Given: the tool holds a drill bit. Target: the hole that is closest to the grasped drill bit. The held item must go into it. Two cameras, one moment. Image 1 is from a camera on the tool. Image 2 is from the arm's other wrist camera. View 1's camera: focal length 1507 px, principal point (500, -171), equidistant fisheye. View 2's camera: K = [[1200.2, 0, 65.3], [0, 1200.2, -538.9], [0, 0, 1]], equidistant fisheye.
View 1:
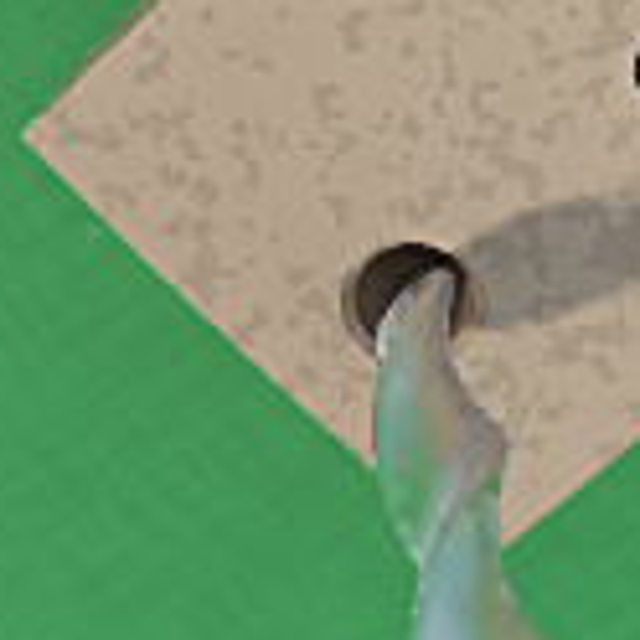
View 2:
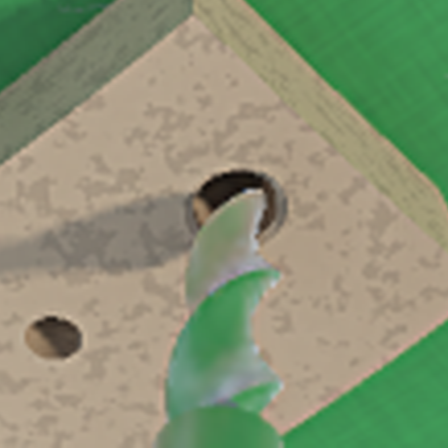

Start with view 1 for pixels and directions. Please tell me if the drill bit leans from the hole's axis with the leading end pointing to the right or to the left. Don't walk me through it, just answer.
left
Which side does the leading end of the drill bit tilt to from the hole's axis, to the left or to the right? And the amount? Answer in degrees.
left, 6 degrees
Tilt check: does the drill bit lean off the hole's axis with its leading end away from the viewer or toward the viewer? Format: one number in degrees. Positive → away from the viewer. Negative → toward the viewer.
-10
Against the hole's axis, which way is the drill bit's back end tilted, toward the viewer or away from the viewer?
away
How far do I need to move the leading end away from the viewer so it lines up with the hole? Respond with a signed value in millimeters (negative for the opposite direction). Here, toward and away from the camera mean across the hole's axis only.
0
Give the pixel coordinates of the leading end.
(414, 315)
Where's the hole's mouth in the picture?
(413, 303)
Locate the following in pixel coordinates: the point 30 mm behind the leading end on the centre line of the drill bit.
(466, 565)
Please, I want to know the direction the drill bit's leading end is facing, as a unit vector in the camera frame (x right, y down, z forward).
[-0.16, -0.26, 0.95]
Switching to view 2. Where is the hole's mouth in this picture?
(236, 210)
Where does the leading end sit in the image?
(236, 221)
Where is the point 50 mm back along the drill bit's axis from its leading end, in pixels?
(219, 432)
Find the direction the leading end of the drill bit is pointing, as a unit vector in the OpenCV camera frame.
[0.16, 0.26, 0.95]
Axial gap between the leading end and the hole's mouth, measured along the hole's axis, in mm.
2 mm
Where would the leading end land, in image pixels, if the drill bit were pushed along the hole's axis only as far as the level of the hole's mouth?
(235, 210)
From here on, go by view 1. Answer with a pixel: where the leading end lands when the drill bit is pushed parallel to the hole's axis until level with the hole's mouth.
(414, 303)
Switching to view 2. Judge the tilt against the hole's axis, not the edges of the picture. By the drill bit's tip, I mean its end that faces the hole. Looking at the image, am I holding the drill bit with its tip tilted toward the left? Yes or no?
No
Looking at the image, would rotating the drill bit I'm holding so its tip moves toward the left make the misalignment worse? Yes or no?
No
